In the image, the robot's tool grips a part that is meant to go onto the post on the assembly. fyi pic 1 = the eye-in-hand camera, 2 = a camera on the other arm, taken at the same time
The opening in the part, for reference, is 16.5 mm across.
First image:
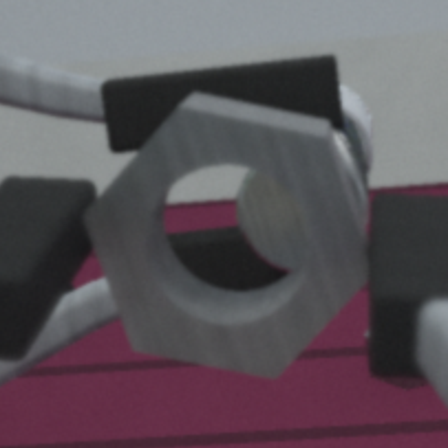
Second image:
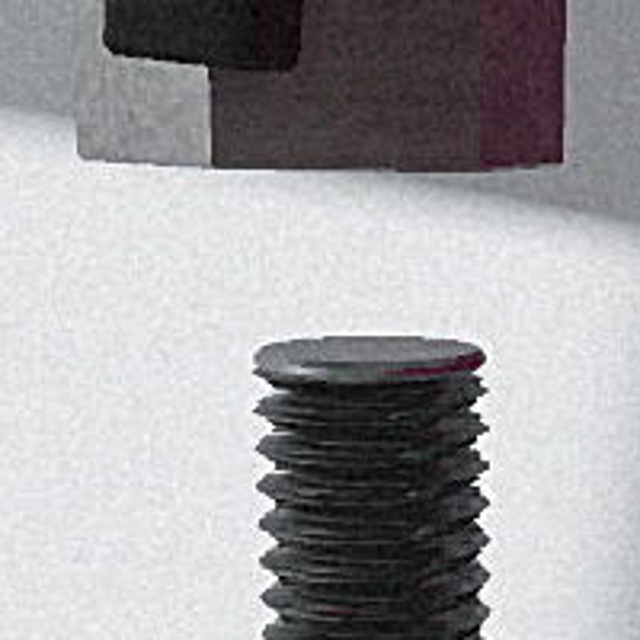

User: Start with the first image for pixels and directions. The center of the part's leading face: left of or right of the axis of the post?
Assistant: Left
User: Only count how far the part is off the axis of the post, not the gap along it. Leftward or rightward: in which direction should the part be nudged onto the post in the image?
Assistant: Rightward
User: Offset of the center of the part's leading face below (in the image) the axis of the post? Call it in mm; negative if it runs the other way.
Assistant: -1.2
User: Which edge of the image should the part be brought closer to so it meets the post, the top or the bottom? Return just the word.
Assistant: bottom
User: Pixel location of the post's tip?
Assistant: [302, 211]
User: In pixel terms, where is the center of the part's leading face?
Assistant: [239, 219]
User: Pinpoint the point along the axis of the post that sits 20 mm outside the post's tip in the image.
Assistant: [294, 244]
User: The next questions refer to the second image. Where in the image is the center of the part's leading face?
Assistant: [326, 164]
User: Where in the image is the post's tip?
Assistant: [370, 347]
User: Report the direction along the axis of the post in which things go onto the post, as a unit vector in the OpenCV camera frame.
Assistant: [-0.01, 0.95, 0.32]
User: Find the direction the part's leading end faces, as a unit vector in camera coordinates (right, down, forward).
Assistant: [-0.02, 0.95, 0.31]
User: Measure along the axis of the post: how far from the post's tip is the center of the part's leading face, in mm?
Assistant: 11.8 mm
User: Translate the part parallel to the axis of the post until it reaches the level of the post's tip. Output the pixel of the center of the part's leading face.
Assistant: [332, 359]
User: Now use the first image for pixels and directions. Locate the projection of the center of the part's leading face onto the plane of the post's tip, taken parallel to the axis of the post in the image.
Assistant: [248, 201]
